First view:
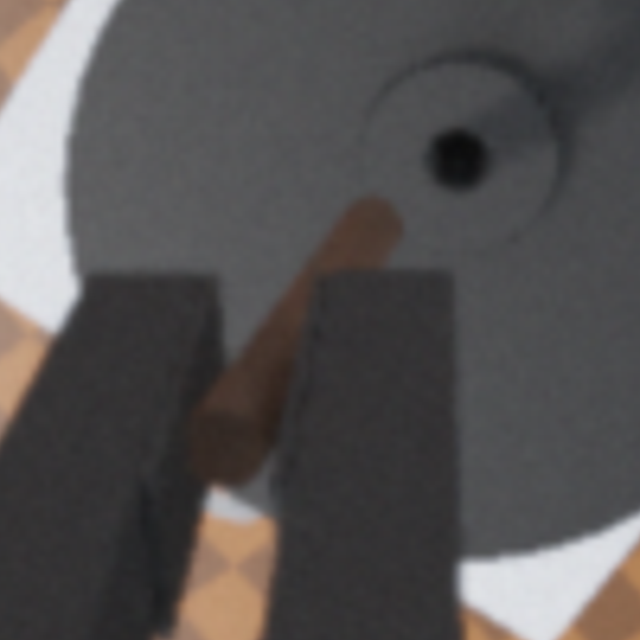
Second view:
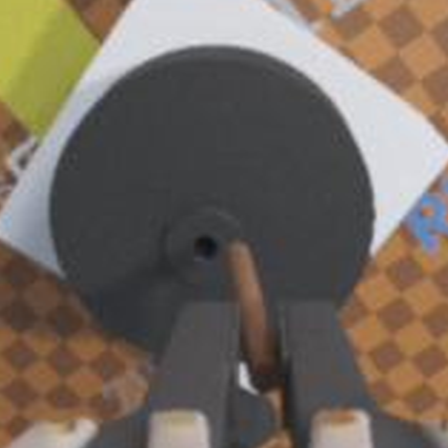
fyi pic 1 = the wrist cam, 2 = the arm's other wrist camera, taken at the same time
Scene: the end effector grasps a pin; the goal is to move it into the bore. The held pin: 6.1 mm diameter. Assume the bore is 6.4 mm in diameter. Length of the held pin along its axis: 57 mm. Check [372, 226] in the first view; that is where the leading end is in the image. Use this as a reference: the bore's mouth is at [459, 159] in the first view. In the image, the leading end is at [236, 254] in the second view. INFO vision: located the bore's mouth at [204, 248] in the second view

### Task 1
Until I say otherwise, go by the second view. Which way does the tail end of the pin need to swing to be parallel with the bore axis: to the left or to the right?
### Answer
left
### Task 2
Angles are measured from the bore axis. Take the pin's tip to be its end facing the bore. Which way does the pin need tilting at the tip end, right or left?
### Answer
Right
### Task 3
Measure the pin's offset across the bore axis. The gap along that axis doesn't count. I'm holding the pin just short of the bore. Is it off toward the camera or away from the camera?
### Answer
It's off toward the camera.
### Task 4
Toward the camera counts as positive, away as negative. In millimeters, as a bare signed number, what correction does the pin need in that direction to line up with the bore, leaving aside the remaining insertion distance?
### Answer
-4.4
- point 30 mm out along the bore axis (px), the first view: [448, 239]
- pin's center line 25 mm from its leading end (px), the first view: [318, 305]
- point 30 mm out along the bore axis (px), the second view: [197, 299]
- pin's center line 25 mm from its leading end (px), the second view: [246, 300]
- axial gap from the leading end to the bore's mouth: 13.1 mm
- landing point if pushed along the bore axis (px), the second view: [237, 235]
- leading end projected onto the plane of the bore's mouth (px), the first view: [381, 192]
